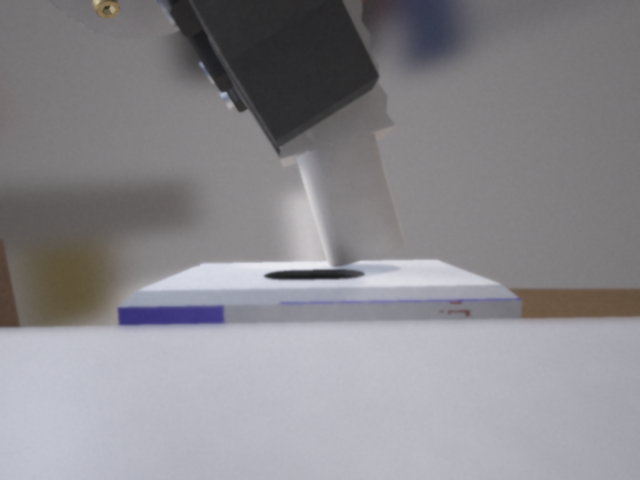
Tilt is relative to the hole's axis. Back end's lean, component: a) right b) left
b

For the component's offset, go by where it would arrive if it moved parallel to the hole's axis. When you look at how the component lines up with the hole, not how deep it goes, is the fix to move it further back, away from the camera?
No

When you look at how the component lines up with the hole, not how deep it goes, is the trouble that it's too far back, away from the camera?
Yes

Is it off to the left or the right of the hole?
right

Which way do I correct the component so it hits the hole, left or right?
left
